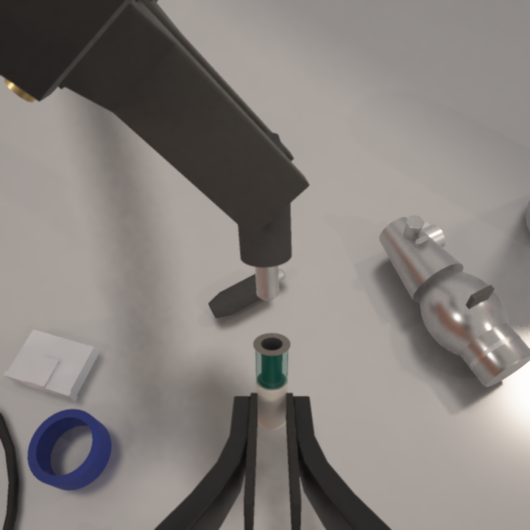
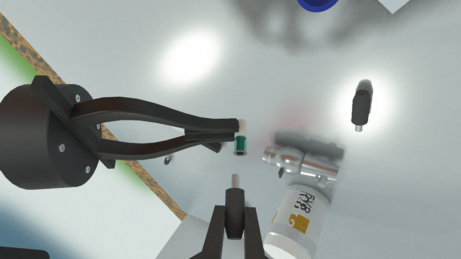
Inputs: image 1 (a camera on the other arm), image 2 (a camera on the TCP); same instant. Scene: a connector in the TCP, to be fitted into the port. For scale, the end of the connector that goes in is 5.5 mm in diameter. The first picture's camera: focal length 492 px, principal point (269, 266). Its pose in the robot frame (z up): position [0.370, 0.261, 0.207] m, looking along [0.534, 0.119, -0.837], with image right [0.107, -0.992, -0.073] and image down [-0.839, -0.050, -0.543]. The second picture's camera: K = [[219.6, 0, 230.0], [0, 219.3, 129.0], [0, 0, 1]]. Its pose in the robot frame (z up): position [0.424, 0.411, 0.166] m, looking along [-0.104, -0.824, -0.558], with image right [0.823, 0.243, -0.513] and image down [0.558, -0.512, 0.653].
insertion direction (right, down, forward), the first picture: [0.00, 0.88, 0.47]
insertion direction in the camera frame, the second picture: [0.04, -0.85, 0.53]
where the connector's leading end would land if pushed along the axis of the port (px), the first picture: (268, 351)
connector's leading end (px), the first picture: (268, 296)
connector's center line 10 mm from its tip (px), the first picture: (266, 259)
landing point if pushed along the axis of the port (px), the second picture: (236, 152)
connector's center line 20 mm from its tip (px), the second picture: (234, 205)
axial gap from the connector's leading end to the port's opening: 16.7 mm
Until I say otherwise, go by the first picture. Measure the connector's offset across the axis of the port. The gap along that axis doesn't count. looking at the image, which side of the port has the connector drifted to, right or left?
left
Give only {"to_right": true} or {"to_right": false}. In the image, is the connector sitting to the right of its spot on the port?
{"to_right": false}
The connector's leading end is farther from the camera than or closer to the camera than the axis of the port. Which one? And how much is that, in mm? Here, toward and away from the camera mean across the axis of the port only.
3.2 mm closer
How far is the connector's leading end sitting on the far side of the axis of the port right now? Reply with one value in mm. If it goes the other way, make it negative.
-3.2
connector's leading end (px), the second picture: (235, 174)
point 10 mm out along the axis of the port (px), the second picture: (239, 166)
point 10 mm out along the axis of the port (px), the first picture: (271, 312)
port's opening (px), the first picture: (271, 344)
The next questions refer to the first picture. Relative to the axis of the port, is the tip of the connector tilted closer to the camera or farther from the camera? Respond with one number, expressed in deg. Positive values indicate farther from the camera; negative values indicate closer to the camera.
-0.9
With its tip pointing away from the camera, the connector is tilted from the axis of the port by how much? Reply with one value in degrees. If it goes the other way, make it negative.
-0.9
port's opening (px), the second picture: (240, 153)
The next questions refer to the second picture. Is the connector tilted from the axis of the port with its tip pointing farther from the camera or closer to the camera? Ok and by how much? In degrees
2.4° farther
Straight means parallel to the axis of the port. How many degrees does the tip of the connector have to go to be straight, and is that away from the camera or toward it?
2.4°, toward the camera
